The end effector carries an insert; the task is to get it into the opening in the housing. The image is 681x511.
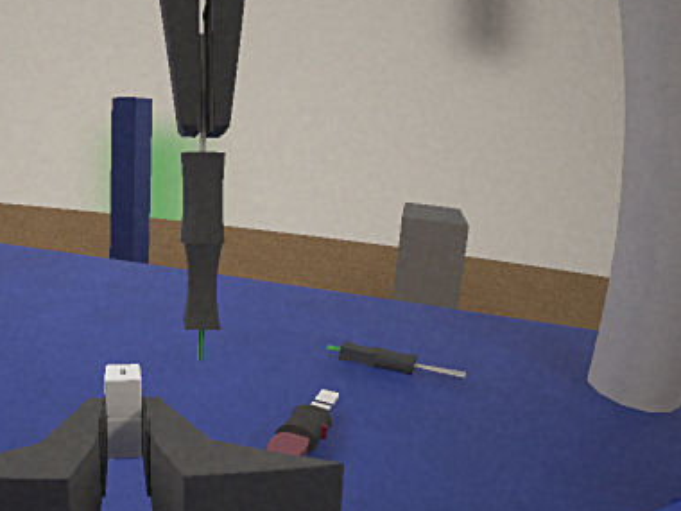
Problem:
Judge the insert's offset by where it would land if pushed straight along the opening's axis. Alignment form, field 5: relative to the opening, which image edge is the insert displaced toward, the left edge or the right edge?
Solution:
Right edge
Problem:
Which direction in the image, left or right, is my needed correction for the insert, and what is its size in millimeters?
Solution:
Left, 21 mm
